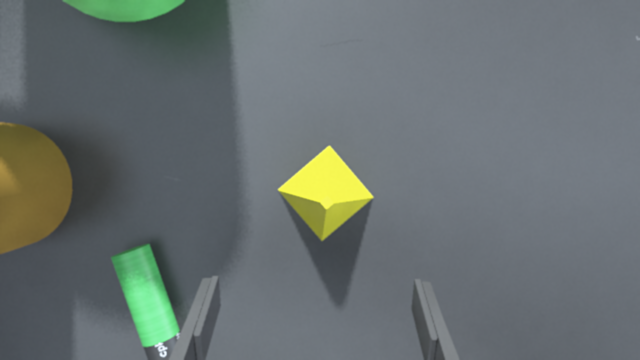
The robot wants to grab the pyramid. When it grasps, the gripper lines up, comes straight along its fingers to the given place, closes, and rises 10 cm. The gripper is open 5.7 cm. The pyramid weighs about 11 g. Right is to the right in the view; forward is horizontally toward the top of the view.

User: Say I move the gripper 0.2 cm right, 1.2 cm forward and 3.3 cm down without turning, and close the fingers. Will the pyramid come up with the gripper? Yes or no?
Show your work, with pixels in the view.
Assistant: Open fingertips: (242, 232) and (402, 234)
Their height above the table: 4.5 cm
Way in: clear.
Between the pads: nothing. They close 1.1 cm short of it.
Answer: No
